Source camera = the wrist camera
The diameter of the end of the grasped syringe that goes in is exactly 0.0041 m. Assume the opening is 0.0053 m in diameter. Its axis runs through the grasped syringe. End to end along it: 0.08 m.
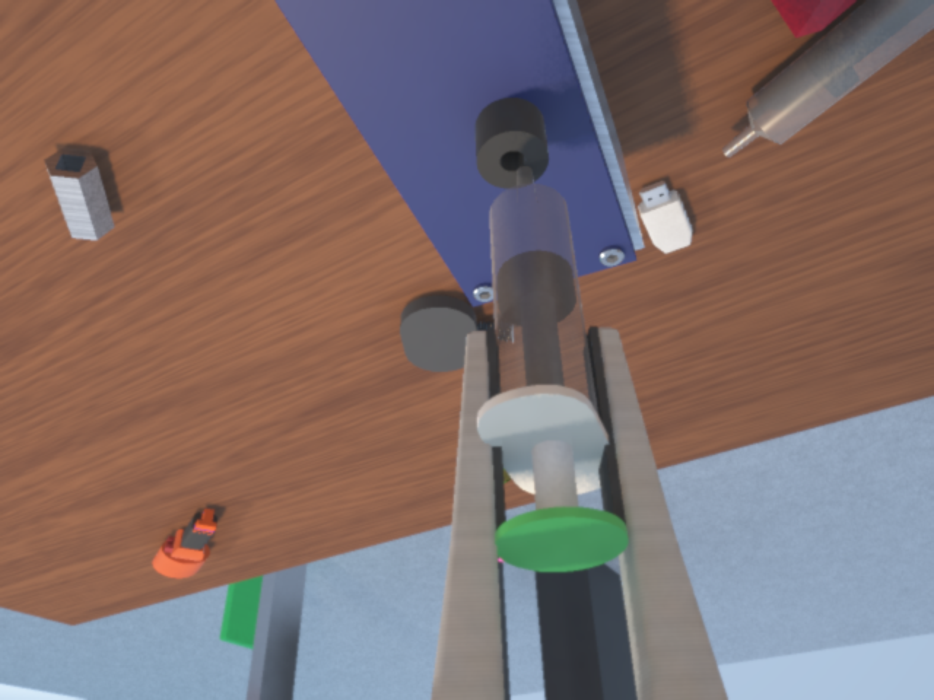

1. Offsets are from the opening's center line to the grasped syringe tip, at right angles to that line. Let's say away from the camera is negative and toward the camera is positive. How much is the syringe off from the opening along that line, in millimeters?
-3.1 mm
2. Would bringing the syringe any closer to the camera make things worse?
No
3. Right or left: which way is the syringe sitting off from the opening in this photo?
right
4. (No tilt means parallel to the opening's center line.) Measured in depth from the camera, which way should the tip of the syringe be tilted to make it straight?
Toward the camera
